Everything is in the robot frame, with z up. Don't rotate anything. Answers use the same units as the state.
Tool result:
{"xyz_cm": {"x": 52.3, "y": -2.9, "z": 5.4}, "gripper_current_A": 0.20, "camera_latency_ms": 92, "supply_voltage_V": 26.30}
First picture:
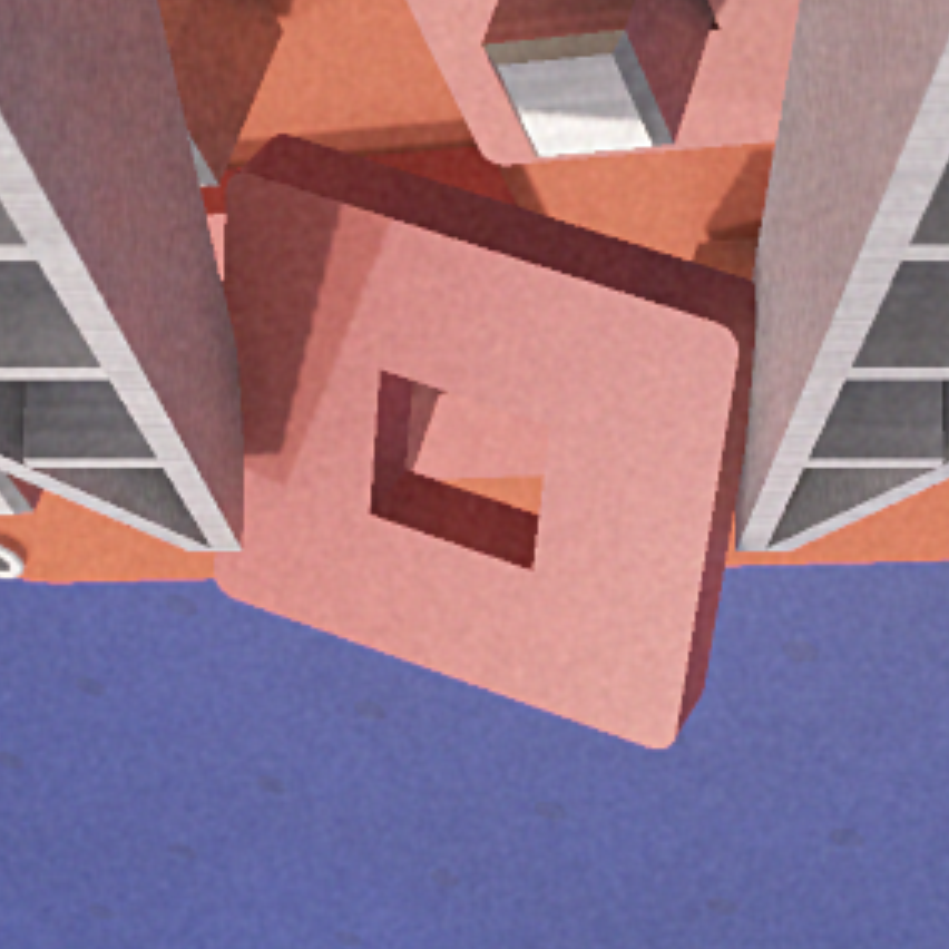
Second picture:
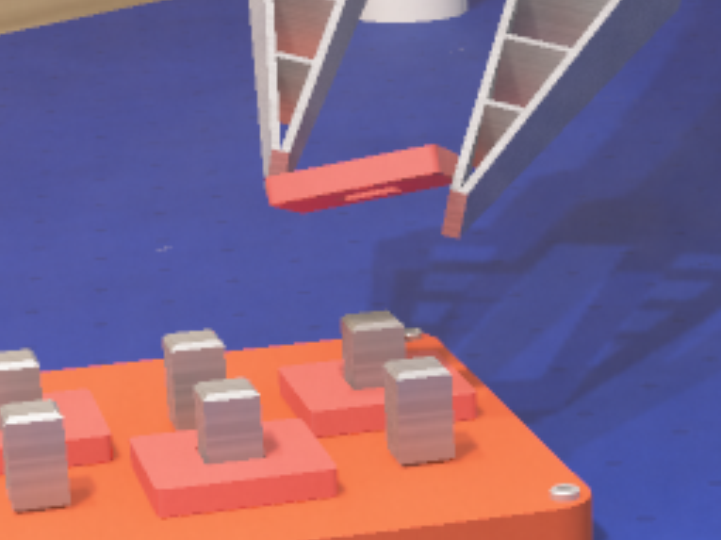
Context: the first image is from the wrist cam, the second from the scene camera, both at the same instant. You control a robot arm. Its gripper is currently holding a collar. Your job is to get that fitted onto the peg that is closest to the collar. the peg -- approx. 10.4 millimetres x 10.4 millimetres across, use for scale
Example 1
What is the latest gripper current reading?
0.20 A
